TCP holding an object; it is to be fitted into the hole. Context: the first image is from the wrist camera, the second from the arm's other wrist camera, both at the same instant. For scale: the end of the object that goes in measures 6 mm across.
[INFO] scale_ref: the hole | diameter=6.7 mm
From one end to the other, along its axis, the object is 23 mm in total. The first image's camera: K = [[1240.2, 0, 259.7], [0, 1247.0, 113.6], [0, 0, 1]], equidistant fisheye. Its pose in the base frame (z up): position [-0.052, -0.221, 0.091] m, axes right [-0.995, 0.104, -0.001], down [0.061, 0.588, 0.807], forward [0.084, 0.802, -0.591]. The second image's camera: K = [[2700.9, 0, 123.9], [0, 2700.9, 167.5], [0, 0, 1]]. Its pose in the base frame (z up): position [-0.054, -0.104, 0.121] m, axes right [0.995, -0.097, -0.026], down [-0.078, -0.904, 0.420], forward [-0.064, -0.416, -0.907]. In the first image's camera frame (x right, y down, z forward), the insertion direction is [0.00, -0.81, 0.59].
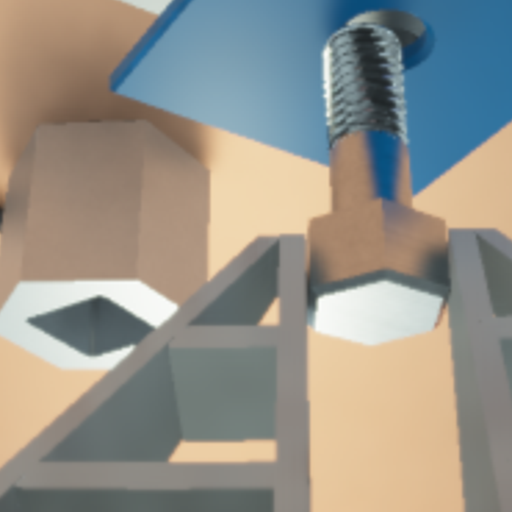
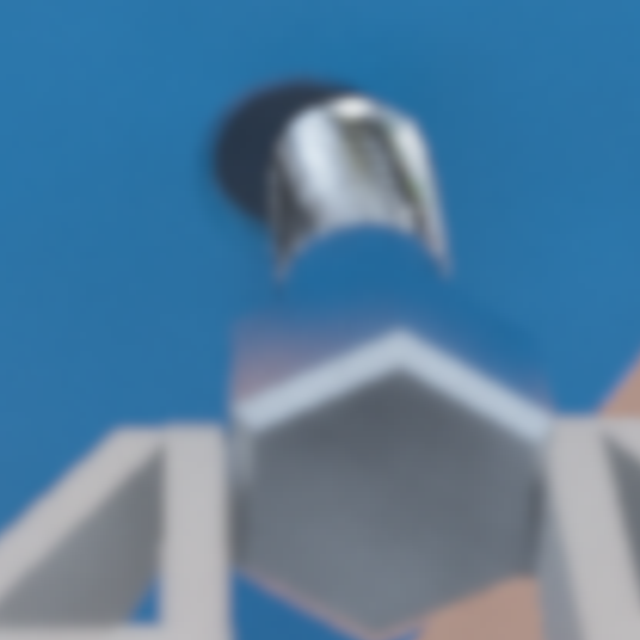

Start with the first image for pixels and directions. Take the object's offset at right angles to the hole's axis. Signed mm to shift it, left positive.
-1.8 mm

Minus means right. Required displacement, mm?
-1.8 mm

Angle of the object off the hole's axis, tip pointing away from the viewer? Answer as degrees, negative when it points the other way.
0

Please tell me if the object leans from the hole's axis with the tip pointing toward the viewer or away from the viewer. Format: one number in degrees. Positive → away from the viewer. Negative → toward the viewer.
0
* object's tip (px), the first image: (362, 45)
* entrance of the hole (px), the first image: (384, 43)
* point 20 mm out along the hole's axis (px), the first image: (401, 270)
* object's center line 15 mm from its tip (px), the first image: (372, 211)
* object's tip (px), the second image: (349, 171)
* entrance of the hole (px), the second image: (301, 172)
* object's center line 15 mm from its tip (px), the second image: (372, 369)
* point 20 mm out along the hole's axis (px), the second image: (323, 449)
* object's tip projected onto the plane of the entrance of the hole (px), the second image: (349, 170)
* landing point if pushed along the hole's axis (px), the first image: (361, 44)
